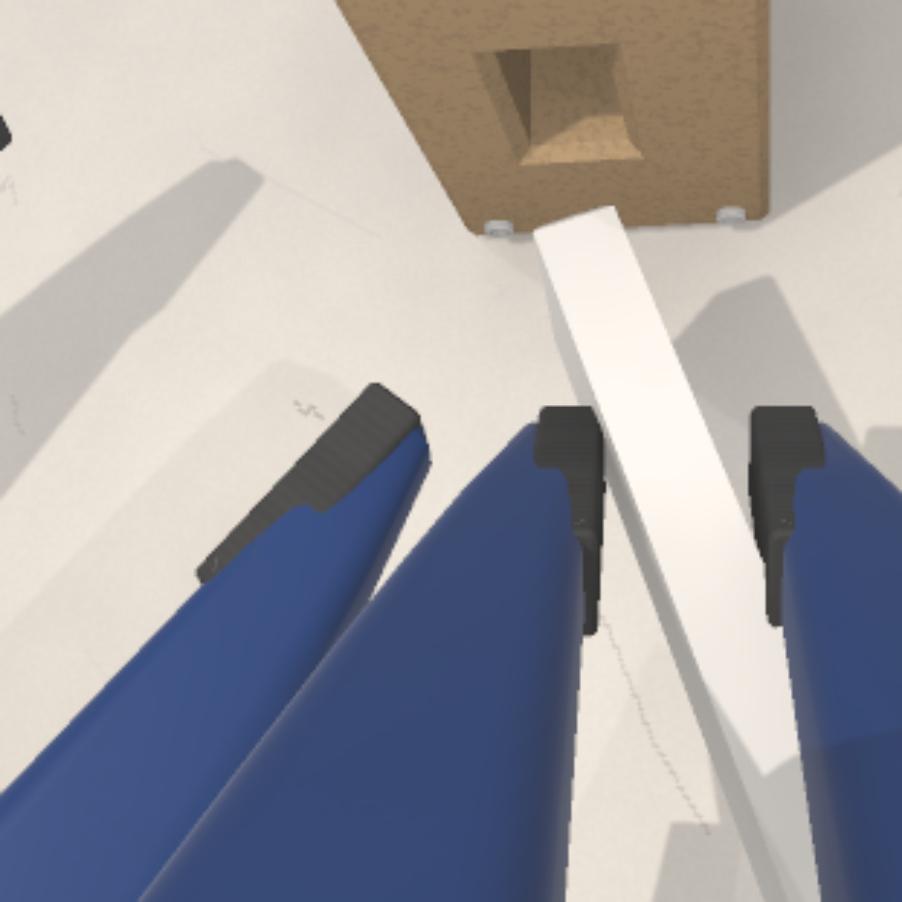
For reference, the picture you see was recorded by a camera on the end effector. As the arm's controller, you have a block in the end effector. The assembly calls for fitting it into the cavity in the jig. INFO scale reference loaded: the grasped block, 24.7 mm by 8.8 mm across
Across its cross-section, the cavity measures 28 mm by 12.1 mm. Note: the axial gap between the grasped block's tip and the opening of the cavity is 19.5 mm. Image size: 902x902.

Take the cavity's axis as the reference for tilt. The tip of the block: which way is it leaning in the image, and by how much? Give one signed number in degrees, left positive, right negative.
18°
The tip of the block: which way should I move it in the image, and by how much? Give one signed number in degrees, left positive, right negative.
-18°
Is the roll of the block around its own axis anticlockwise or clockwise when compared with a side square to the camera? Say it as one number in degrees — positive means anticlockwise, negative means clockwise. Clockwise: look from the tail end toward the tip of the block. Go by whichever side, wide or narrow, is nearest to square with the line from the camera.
-6
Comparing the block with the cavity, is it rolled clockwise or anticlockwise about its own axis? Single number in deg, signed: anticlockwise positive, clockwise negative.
-5
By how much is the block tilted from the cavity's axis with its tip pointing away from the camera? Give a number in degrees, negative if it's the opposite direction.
+13
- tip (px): [580, 271]
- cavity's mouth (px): [564, 109]
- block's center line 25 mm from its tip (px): [658, 470]
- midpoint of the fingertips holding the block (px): [677, 451]
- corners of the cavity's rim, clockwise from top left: [490, 58], [604, 51], [628, 153], [530, 158]
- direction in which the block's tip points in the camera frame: [-0.34, -0.81, 0.48]
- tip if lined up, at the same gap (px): [567, 271]
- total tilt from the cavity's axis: 22 degrees
